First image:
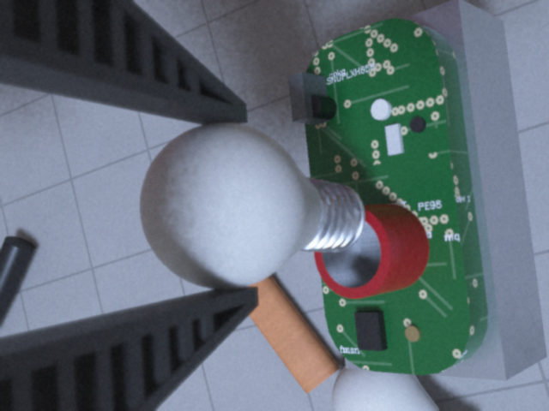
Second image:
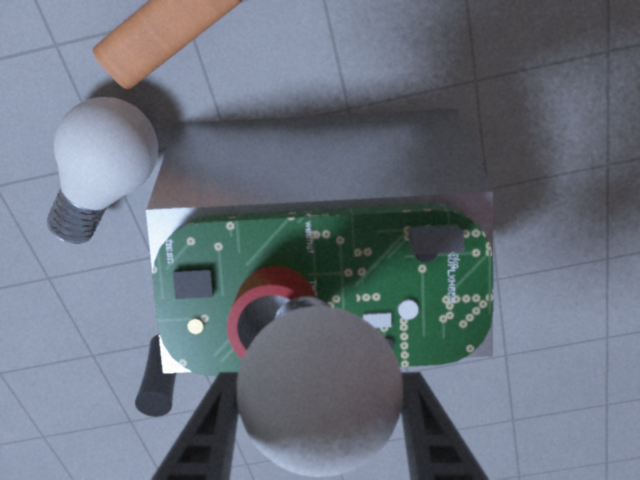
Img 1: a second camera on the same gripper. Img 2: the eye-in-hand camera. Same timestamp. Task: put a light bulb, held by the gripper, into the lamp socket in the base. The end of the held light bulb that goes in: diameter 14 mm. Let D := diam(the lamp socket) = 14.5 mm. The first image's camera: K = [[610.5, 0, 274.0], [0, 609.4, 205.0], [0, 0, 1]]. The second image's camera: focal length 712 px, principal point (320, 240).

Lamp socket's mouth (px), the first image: (350, 252)
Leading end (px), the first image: (338, 217)
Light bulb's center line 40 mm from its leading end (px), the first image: (177, 201)
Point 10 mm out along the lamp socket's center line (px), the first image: (318, 256)
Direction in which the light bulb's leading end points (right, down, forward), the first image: [0.68, 0.08, 0.73]
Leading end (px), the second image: (305, 327)
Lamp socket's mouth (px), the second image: (271, 328)
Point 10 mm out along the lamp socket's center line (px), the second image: (268, 346)
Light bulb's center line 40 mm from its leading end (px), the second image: (326, 416)
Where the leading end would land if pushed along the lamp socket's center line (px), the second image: (305, 324)
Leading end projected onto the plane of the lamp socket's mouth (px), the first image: (343, 217)
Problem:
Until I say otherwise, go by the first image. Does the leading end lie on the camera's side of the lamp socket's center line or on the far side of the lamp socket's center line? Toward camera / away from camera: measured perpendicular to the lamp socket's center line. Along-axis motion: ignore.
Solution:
Far side
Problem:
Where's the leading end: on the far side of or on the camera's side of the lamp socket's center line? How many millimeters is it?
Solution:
Far side, 0.7 mm
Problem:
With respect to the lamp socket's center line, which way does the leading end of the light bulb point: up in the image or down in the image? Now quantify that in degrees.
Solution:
Down, 6°
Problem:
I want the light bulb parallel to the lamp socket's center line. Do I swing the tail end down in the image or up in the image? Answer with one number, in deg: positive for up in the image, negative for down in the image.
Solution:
-6
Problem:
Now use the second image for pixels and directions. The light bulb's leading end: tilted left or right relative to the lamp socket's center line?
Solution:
Left
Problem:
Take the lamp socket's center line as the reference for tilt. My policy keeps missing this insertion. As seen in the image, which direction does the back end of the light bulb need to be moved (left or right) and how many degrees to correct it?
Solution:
Left, 6 degrees
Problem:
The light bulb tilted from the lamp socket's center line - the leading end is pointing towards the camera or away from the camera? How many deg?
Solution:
Away, 1°
